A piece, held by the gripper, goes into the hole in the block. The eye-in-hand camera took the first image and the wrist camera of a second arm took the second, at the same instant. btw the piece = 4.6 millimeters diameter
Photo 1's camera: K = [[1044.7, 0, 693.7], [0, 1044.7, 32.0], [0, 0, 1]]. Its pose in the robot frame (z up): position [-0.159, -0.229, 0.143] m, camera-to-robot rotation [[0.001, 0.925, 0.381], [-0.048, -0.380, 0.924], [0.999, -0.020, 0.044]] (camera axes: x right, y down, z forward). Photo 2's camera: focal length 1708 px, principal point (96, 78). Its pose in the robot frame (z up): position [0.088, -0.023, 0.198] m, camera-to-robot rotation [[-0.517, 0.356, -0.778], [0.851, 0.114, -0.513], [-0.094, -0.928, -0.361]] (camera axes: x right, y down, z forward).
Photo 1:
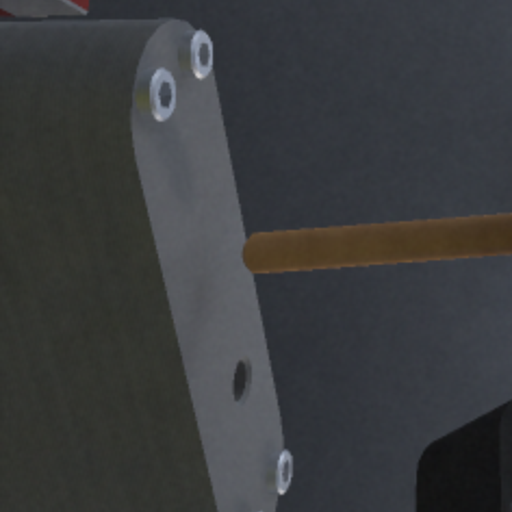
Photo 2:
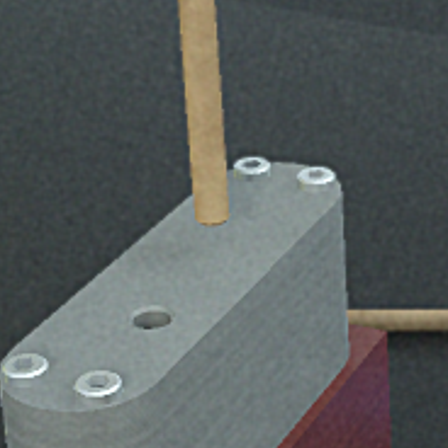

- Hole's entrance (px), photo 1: (242, 380)
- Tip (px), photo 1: (248, 253)
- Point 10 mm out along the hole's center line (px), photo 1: (325, 378)
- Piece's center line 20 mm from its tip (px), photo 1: (419, 240)
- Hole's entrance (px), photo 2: (151, 317)
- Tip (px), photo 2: (212, 222)
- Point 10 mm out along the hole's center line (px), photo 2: (144, 246)
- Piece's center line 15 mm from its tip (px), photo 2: (204, 115)
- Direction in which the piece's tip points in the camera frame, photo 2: [0.09, 0.96, 0.27]
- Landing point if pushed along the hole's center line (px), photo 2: (214, 249)
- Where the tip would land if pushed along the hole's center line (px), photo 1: (212, 254)

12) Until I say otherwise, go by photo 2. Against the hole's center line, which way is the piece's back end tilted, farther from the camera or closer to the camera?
Farther

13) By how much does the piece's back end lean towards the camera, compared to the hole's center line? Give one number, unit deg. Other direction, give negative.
-5

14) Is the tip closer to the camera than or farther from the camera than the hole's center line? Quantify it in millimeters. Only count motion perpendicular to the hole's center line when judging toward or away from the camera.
16.9 mm farther

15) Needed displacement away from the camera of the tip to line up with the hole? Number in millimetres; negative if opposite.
-16.9

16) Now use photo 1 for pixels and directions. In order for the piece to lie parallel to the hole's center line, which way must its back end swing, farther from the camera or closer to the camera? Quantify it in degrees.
5 deg farther

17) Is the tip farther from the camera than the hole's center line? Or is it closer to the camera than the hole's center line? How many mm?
12.3 mm closer

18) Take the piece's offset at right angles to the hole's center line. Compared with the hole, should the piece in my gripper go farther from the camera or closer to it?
It should go farther from the camera.
